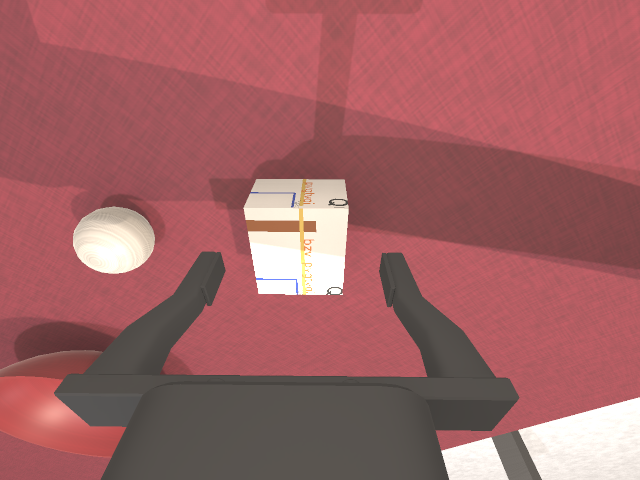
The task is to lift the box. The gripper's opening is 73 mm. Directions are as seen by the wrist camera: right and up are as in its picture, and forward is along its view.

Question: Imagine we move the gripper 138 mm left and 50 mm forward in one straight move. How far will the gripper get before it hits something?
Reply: About 70 mm

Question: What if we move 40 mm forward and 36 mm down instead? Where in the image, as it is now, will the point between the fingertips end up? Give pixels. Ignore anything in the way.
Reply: [305, 315]

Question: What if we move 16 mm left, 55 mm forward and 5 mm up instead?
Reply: [282, 247]

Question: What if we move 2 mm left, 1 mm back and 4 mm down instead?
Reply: [297, 271]

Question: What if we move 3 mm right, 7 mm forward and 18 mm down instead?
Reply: [309, 296]

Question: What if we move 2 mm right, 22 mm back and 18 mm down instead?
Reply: [302, 313]

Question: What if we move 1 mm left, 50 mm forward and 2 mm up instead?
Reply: [304, 252]

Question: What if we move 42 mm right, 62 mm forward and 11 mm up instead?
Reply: [368, 238]
